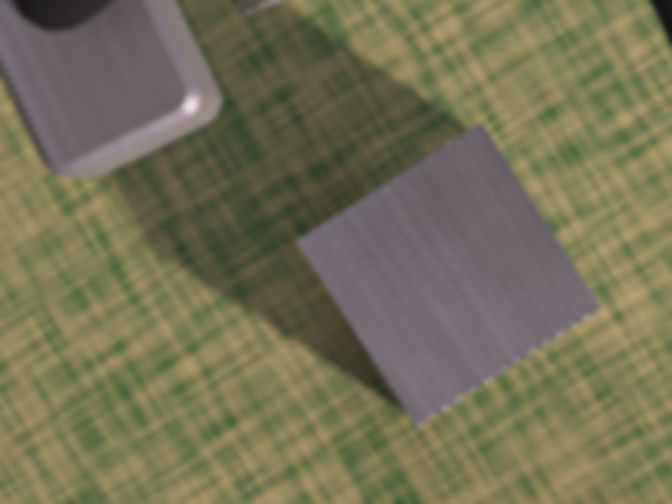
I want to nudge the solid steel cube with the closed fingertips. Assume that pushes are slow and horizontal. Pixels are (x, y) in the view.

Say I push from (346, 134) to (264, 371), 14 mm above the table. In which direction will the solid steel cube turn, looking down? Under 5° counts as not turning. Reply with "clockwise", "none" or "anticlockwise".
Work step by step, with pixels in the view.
In the view, it goes mostly down.
The center of mass is at (451, 277).
The push's line passes left of the center of mass.
Pushing down, left of the center of mass, turns it counterclockwise.
Answer: anticlockwise
